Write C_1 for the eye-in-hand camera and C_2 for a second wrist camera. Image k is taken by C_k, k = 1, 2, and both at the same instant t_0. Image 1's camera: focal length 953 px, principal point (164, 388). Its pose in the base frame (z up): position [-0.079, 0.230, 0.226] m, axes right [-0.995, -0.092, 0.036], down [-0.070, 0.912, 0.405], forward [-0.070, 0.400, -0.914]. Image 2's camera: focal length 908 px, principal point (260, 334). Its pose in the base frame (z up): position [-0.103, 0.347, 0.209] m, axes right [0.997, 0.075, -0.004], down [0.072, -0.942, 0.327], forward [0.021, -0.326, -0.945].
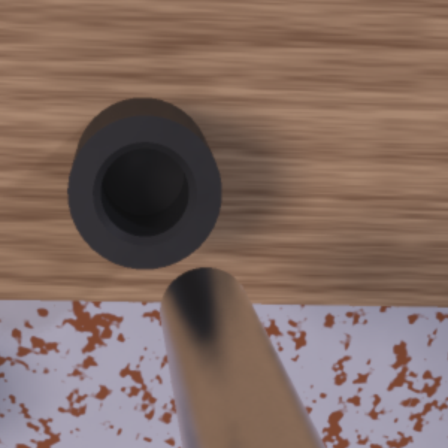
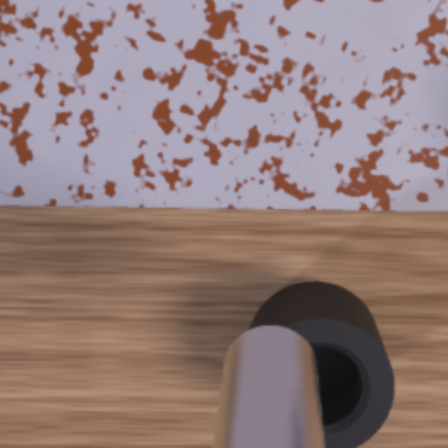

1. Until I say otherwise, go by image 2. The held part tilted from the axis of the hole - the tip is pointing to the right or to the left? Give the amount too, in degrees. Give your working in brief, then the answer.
Tip at (270, 368)
20 mm back along its center line: (269, 421)
If it were straight, that would be at (271, 414)
The difference has a component of 2.5 px to the left
At about 6.28 px/mm, that's 2.5 / 6.28 = 0.4 mm
Its tail end leans asin(0.4 / 20) = 1° that way, so its tip points to the right
=> Right, 1 degree
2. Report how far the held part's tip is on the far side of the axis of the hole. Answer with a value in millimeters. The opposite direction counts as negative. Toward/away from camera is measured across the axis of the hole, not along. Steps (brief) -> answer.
Image 2: tip at (270, 368), hole at (319, 389)
Image 1: tip at (204, 311), hole at (145, 195)
Let g be the gap along the axis, d the offset away from image 2's camera, and s the offset to the right in image 2
s ≈ -9.3 mm
In image 2 it looks -5.0 mm out along the axis: 0.39 g + 0.92 d + 0.06 s = -5.0
In image 1 it looks 22.2 mm out along the axis: 0.22 g - 0.98 d + 0.01 s = 22.2
Solving: g = 27.6 mm, d = -16.5 mm
=> -16.5
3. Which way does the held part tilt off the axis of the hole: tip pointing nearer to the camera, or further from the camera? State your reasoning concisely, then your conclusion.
Tip at (270, 368)
20 mm back along its center line: (269, 421)
If it were straight, that would be at (271, 414)
The difference has a component of 6.8 px further from the camera
At about 5.75 px/mm, that's 6.8 / 5.75 = 1.2 mm
Its tail end leans asin(1.2 / 20) = 3° that way, so its tip points nearer to the camera
=> Nearer
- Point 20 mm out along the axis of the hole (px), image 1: (146, 218)
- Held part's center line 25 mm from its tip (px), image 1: (218, 352)
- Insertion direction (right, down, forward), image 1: [-0.04, -0.41, 0.91]
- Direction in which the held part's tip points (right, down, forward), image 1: [-0.05, -0.35, 0.94]
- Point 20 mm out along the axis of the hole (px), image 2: (326, 429)
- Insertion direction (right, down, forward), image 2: [0.00, -0.33, 0.95]
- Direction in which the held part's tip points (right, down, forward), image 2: [0.02, -0.38, 0.92]
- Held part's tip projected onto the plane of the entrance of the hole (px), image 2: (269, 320)
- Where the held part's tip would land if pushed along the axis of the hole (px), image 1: (195, 268)
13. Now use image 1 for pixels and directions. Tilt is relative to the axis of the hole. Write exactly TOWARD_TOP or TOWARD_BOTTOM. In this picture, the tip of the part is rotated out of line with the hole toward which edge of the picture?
TOWARD_BOTTOM
